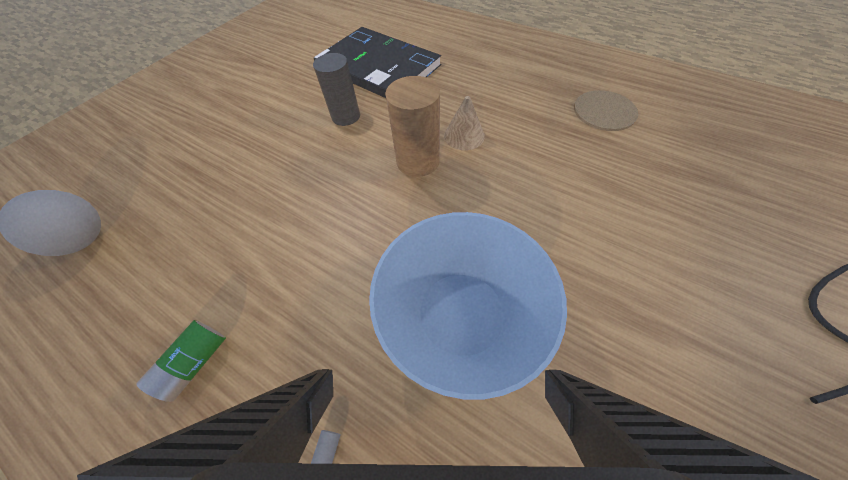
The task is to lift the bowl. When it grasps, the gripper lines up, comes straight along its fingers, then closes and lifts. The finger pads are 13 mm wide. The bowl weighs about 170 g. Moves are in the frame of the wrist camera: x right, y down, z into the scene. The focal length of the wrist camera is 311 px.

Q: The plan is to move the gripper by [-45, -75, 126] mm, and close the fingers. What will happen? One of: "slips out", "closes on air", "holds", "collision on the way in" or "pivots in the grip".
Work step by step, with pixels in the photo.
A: Open fingertips: [323, 231] and [436, 229]
Their height above the table: 77 mm
Way in: clear.
Between the pads: nothing. They close 15 mm short of it.
Answer: closes on air
